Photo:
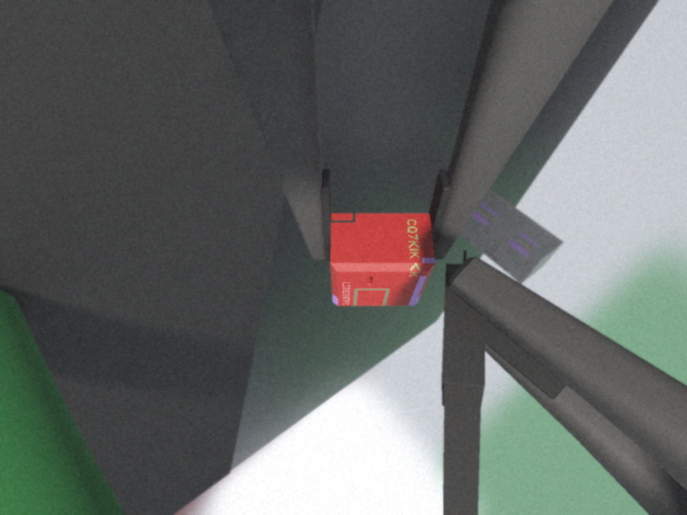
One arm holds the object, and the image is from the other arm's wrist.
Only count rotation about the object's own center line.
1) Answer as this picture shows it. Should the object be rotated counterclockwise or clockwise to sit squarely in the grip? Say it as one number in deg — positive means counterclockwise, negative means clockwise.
-1.8

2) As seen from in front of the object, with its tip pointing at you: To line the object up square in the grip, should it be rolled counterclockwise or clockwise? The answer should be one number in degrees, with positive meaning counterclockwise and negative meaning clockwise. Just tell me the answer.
1.8

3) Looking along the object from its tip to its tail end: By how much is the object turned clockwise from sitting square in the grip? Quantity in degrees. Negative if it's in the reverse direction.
1.8
